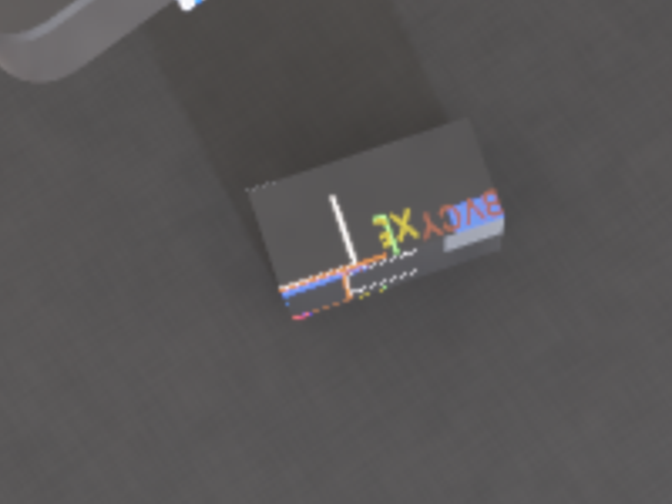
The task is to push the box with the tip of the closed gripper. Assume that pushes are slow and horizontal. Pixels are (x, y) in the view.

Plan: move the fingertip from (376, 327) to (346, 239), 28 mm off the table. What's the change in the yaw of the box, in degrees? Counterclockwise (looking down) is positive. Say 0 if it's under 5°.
-24
